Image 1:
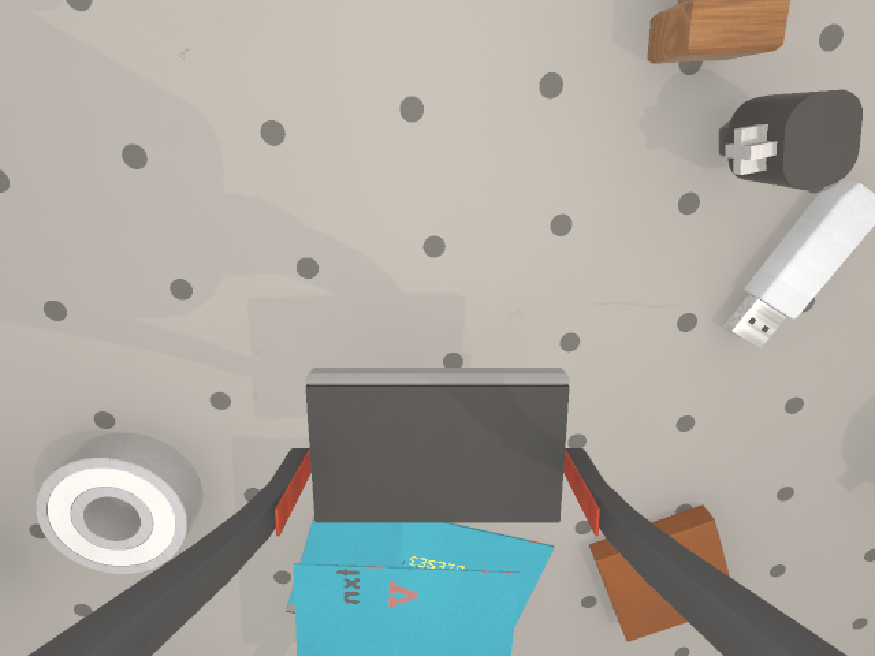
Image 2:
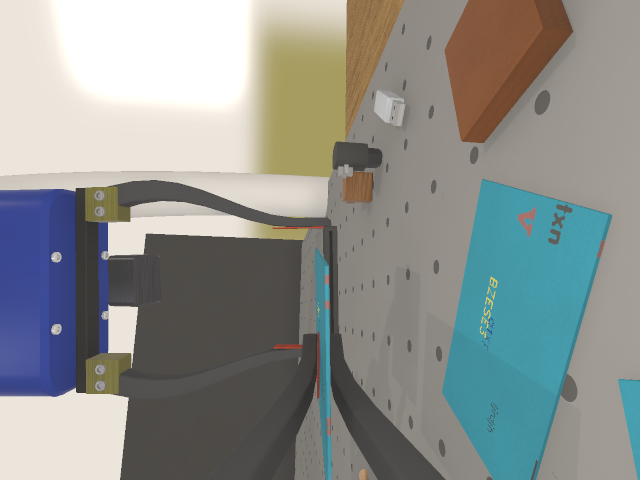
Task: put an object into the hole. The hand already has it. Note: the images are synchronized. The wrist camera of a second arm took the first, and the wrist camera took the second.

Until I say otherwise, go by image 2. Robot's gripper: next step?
Swing the object's tail end 2.5° toward the top of the picture, pivoting on its tip. Move the object 7 mm to the right and 7 mm toward the top of the picture. Then guide it straight in.
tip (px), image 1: (407, 568)
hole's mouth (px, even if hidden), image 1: (437, 516)
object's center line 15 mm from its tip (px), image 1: (405, 618)
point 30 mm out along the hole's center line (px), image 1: (437, 616)
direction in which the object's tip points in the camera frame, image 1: [0.04, -0.96, -0.29]
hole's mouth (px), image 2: (331, 290)
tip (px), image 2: (316, 309)
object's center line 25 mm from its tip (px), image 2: (318, 323)
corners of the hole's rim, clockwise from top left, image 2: (329, 232), (332, 232), (334, 348), (330, 348)
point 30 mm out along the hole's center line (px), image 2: (334, 299)
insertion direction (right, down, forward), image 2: [-0.01, 0.02, 1.00]
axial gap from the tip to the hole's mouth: 9 mm
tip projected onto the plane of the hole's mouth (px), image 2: (316, 306)
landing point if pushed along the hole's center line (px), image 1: (406, 534)
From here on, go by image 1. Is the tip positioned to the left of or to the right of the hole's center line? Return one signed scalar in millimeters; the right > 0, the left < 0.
-7
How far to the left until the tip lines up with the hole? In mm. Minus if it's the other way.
-7
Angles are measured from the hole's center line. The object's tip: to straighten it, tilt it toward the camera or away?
Away, by 1.6°.
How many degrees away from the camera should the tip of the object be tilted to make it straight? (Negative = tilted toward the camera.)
1.6°
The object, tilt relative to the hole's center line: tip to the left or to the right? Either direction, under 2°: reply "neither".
right
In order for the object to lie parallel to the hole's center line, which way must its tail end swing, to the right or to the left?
right
